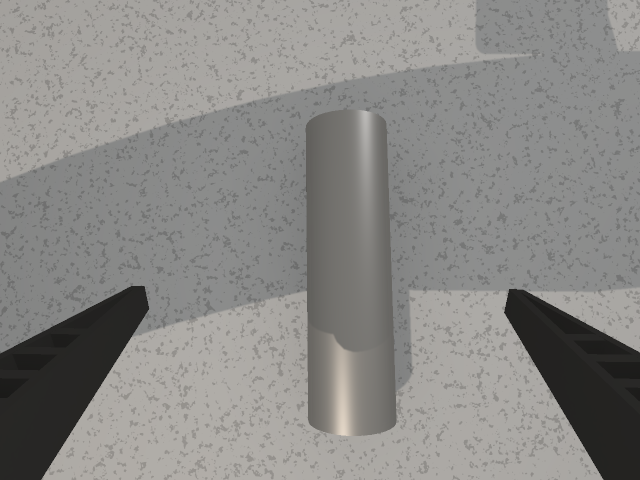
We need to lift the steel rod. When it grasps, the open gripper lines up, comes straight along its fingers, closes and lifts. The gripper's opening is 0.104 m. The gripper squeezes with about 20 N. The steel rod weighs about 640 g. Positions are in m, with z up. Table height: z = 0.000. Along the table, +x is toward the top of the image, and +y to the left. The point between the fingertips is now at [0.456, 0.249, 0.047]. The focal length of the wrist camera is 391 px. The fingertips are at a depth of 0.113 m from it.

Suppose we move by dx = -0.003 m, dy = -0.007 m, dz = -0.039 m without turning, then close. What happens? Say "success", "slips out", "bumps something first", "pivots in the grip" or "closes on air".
success

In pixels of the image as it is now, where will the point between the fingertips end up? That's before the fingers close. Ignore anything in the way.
[344, 304]
